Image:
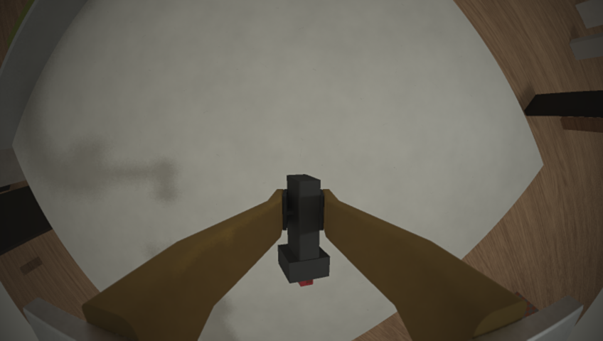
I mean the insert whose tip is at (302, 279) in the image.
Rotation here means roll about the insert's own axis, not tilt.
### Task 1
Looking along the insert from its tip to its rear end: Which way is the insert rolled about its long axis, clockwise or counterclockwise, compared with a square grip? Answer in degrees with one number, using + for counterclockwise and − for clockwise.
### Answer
-18.8
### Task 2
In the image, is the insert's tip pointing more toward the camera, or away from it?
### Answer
away
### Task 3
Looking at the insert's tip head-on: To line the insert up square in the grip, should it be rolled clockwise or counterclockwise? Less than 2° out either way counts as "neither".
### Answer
counterclockwise
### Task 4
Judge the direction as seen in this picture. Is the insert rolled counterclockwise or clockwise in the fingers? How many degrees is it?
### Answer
counterclockwise, 18.8°
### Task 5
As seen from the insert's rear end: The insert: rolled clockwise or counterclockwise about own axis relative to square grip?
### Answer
counterclockwise
